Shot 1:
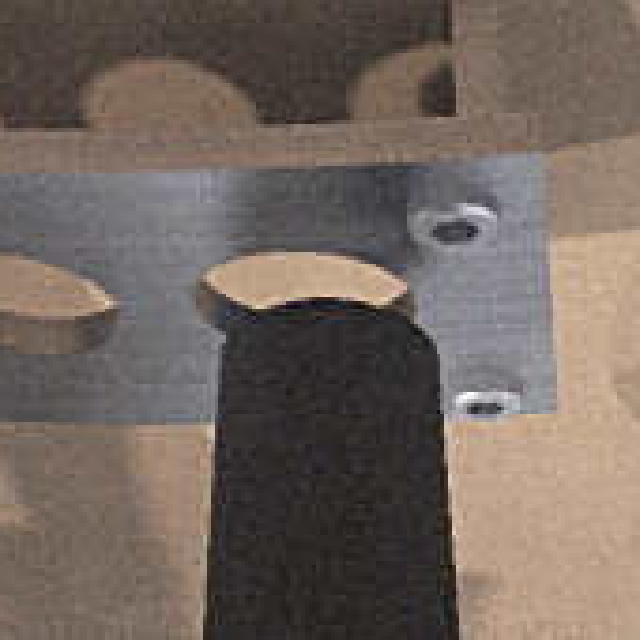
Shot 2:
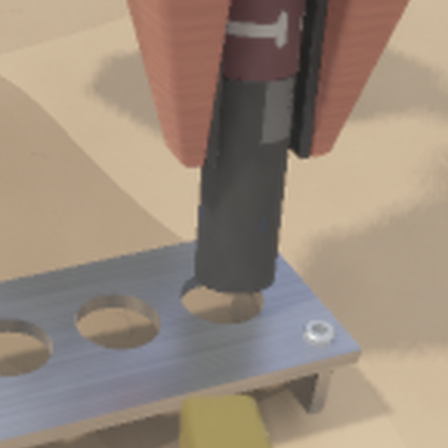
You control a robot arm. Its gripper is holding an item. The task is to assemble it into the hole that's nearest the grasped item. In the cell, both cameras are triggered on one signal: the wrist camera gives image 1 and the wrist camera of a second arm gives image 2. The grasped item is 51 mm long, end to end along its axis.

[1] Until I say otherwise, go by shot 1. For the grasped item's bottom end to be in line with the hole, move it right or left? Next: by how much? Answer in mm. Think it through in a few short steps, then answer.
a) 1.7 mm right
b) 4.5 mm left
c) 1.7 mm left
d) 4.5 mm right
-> Tip at [330, 359], hole at [305, 306]
Gap along the axis ≈ 4.1 mm
Pushed straight in, it lands at [330, 306]
Its miss has a component of 25.4 px right
Scale that way ≈ 14.98 px/mm
Offset = 25.4 / 14.98 = 1.7 mm
So: c
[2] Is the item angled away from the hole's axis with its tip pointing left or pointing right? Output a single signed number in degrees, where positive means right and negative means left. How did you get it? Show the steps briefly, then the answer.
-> Tip at [330, 359]
10 mm back along its center line: [330, 485]
If it were straight, that would be at [329, 498]
The difference has a component of 0.8 px right
At about 16.44 px/mm, that's 0.8 / 16.44 = 0.0 mm
Its rear end leans asin(0.0 / 10) = 0° that way
So: 0
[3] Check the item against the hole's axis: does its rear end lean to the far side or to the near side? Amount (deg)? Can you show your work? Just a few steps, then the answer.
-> If it were straight, the item would be seen about 64° from end-on
It's seen about 53° from end-on
Its rear end leans 64 - 53 = 11° to the near side, so its tip points to the far side
So: near side, 11 degrees
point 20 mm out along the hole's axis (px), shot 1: [300, 585]
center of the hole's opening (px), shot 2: [222, 297]
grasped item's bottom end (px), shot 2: [234, 277]
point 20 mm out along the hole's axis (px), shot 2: [237, 202]
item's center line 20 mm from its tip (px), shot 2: [243, 169]
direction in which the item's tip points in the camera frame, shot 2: [0.00, 0.82, 0.57]
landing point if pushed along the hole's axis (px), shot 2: [231, 296]
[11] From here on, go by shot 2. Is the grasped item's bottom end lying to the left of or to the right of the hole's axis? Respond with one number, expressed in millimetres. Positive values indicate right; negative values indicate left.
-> 1.5
